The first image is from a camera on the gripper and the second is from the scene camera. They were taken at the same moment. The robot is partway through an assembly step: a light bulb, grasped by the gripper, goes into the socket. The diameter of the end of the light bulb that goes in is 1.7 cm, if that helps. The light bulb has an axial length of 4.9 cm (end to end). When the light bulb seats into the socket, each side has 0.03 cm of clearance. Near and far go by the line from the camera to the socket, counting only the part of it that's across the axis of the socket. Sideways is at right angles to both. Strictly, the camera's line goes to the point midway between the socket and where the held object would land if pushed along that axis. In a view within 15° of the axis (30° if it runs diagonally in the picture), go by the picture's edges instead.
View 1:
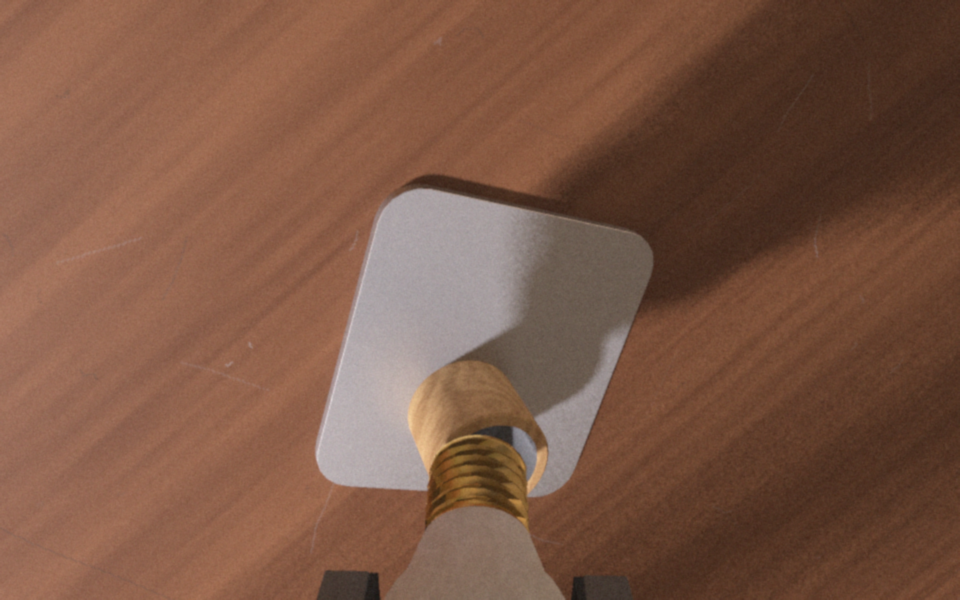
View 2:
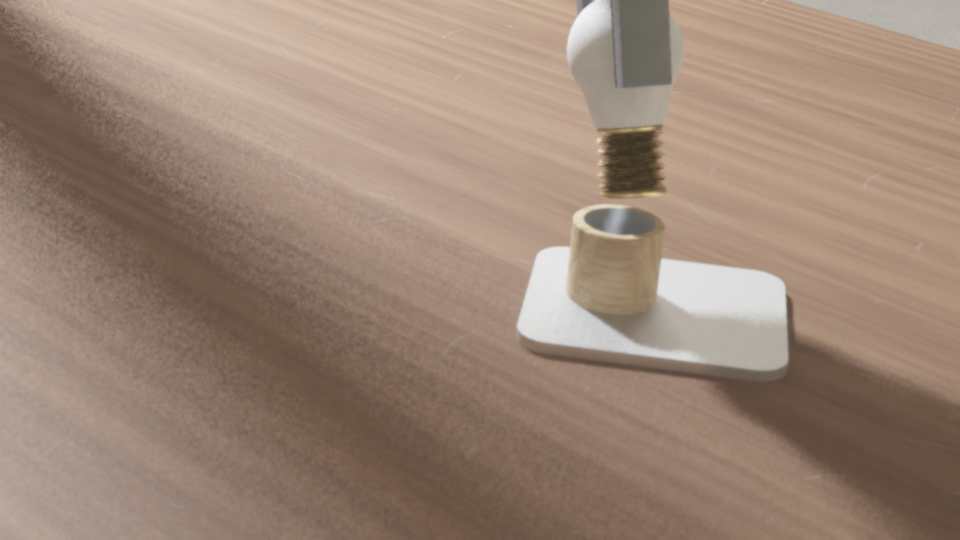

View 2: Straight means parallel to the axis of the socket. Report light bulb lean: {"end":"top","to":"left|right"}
{"end":"top","to":"left"}
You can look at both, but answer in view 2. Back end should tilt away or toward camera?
toward
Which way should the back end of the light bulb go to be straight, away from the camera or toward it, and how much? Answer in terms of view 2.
Toward the camera, 16 degrees.
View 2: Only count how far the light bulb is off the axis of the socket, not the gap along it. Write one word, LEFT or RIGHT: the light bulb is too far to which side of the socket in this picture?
RIGHT
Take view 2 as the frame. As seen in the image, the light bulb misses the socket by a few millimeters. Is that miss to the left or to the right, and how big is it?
To the right, 2.7 mm
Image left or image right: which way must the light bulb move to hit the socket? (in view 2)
Image left
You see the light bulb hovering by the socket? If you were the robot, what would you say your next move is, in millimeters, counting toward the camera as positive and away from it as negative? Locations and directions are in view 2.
+5.2 mm
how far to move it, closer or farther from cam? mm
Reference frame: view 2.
closer, 5.2 mm
